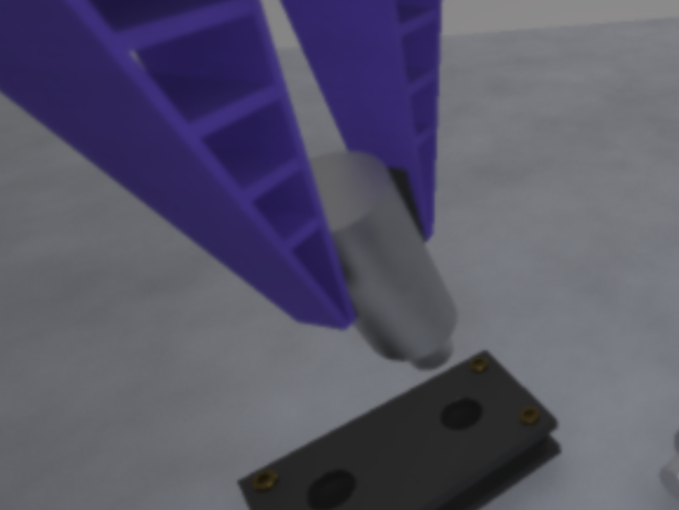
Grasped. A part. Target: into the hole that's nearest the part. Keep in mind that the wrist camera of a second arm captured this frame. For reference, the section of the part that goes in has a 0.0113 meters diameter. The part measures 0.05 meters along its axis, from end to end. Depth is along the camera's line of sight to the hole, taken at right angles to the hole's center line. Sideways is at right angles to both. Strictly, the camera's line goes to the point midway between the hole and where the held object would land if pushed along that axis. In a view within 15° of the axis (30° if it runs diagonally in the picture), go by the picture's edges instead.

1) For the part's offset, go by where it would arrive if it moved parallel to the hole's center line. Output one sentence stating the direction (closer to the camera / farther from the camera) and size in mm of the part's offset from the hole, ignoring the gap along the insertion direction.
The part is 3.2 mm closer to the camera.
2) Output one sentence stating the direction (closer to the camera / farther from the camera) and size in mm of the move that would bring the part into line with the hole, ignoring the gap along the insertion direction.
Move it 3.2 mm farther from the camera.
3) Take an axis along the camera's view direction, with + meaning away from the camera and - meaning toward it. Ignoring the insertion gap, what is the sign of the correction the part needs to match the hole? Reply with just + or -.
+
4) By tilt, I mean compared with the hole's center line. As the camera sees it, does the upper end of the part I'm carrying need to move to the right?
Yes
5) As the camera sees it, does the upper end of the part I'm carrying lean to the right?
No
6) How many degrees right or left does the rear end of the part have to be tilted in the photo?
9° right.
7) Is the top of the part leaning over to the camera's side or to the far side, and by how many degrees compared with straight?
To the camera's side, 12 degrees.
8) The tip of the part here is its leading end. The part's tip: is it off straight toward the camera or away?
Away, by 12°.
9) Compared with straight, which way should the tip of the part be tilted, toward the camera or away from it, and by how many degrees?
Toward the camera, 12°
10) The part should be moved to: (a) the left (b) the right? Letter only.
b
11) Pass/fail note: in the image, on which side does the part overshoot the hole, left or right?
Left
